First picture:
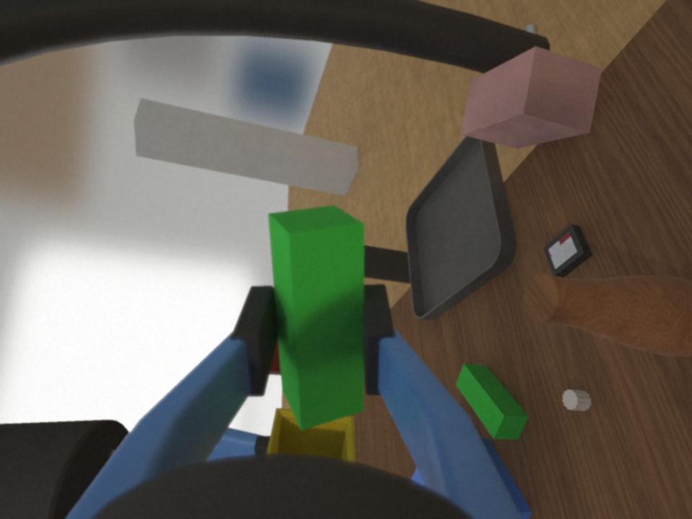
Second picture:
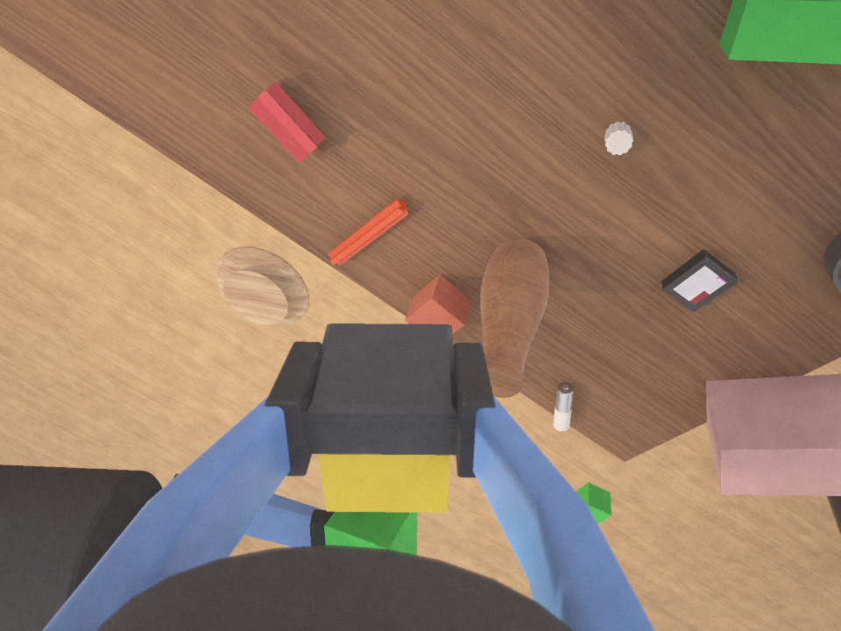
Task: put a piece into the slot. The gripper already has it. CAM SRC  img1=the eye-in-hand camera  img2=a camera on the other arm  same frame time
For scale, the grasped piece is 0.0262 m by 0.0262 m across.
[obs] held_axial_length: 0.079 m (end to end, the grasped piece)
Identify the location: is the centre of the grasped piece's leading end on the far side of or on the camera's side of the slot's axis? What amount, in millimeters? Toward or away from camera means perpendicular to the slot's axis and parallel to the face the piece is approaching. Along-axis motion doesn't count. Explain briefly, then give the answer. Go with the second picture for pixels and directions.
The second picture: tip at [372, 512], slot at [390, 464]
The first picture: tip at [321, 401], slot at [312, 440]
Let g be the gap along the axis, d the offset away from the second picture's camera, and s the offset to the right in the second picture
s ≈ -7.4 mm
In the second picture it looks 17.1 mm out along the axis: 0.65 g - 0.76 d - 0.02 s = 17.1
In the first picture it looks 1.3 mm across the axis (right is positive): 1.0 d + 0.07 s = 1.3
Solving: g = 28.2 mm, d = 1.8 mm
=> Far side, 1.8 mm
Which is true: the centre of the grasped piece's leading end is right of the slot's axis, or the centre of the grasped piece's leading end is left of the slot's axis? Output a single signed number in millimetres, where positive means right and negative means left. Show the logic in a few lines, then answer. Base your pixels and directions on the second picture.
Tip at [372, 512], slot at [390, 464]
Gap along the axis ≈ 28.2 mm
Pushed straight in, it lands at [368, 462]
Its miss has a component of 21.2 px left
Scale that way ≈ 2.87 px/mm
Offset = 21.2 / 2.87 = 7.4 mm
=> -7.4
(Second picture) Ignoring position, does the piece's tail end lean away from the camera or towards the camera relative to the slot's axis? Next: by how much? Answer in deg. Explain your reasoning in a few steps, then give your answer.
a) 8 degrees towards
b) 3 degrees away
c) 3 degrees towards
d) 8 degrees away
Tip at [372, 512]
10 mm back along its center line: [372, 531]
If it were straight, that would be at [373, 528]
The difference has a component of 3.2 px towards the camera
At about 2.26 px/mm, that's 3.2 / 2.26 = 1.4 mm
Its tail end leans asin(1.4 / 10) = 8° that way, so its tip points away from the camera
=> a
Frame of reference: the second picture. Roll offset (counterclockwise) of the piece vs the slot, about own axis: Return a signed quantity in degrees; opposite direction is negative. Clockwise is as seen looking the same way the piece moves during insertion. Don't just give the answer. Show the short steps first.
Across its tip, its midline runs from [342, 501] to [403, 523]
Matched to the slot, that would run from [337, 511] to [406, 512]
So it's rolled about 23° counterclockwise
=> 23
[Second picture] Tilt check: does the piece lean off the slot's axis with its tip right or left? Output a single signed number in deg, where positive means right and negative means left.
2
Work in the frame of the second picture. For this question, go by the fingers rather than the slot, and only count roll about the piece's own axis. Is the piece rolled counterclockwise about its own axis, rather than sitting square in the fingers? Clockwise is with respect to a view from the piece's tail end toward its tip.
Yes
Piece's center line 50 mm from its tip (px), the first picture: [317, 292]
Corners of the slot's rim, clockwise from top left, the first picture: [281, 412], [347, 419], [348, 472], [272, 464]
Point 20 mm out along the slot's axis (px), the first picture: [317, 404]
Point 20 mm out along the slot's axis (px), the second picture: [391, 500]
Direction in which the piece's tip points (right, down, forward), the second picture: [0.02, -0.89, -0.45]
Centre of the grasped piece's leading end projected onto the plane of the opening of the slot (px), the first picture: [314, 453]
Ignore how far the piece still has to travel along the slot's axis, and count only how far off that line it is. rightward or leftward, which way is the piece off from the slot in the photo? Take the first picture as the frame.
rightward
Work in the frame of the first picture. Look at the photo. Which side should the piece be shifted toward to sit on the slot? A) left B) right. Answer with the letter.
A
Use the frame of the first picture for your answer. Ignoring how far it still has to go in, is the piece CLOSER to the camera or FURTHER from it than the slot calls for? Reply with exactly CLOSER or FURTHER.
CLOSER
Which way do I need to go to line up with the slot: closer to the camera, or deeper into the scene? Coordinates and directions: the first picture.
Deeper into the scene.
